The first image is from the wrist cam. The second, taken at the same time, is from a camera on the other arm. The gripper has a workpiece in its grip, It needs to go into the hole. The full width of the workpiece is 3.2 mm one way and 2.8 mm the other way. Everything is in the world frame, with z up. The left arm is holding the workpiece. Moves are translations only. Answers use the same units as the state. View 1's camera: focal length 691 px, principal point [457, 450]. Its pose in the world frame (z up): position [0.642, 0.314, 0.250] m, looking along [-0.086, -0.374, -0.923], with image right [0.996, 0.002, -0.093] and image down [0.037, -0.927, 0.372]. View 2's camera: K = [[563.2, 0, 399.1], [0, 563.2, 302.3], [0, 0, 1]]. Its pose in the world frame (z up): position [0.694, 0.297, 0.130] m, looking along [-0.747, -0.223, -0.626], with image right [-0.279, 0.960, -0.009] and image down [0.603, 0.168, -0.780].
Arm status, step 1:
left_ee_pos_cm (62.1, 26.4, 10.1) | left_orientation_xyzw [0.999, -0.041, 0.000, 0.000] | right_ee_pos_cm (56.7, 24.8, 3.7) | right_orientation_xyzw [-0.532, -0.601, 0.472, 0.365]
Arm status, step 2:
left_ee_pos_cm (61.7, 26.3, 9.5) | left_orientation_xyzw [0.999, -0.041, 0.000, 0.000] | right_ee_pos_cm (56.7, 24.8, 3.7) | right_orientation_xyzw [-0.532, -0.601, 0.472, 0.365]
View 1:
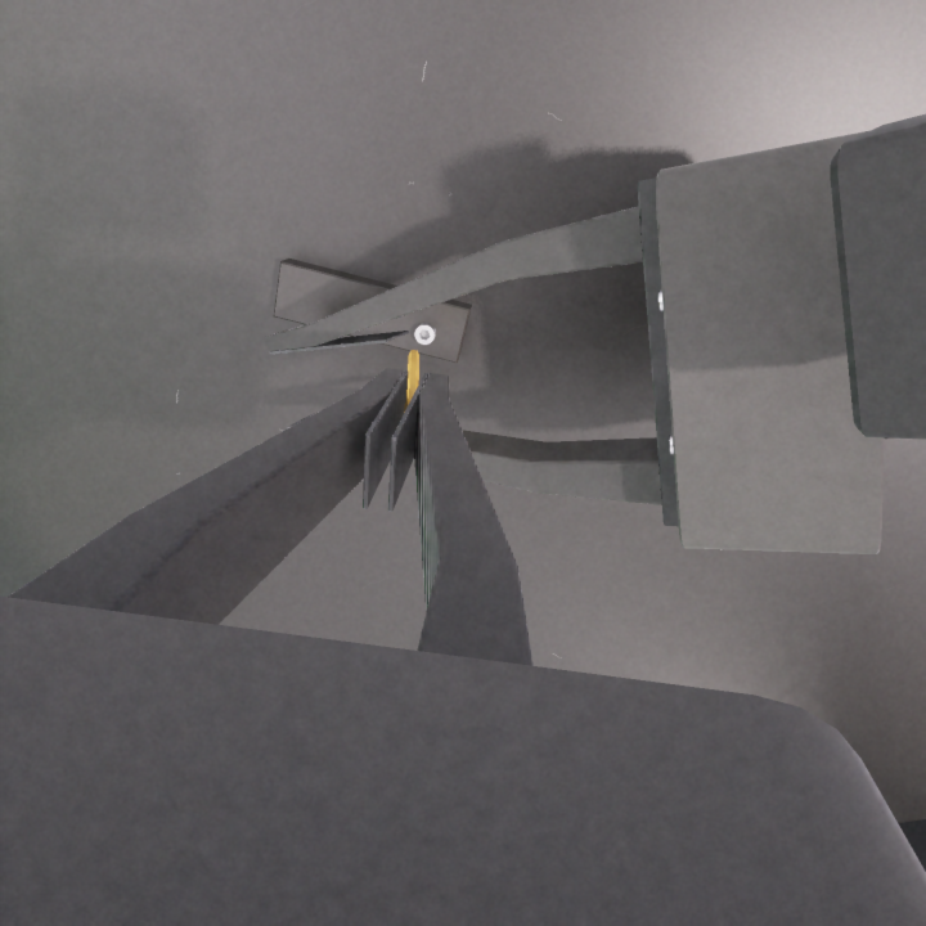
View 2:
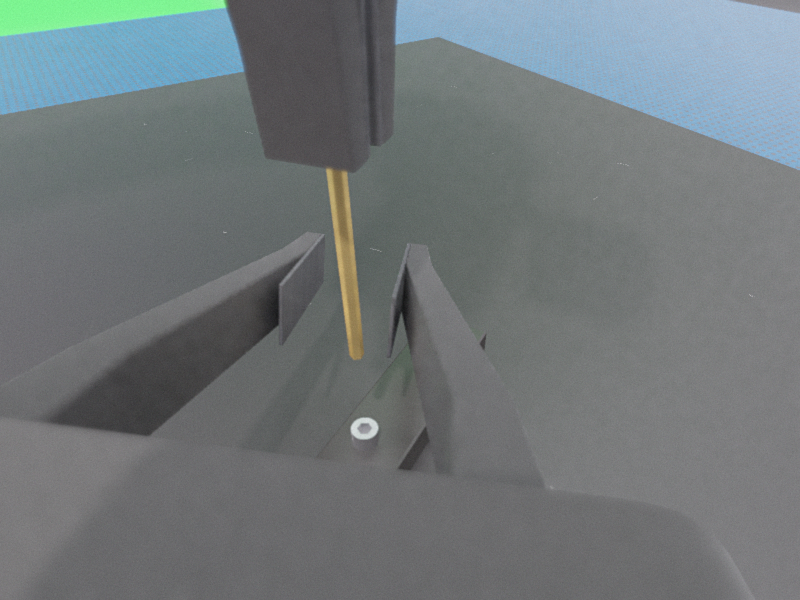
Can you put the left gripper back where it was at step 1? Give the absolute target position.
(62.1, 26.4, 10.1)

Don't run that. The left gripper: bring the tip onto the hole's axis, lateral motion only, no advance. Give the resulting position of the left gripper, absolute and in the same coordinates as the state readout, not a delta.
(61.7, 26.3, 9.5)

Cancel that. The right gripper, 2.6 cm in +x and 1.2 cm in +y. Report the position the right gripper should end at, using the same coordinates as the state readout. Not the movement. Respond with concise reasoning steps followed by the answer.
Now at (56.7, 24.8, 3.7)
Move by (2.6, 1.2, 0.0)
x: 56.7 + 2.6 = 59.3
y: 24.8 + 1.2 = 26.0
z: 3.7 + 0.0 = 3.7
Answer: (59.3, 26.0, 3.7)
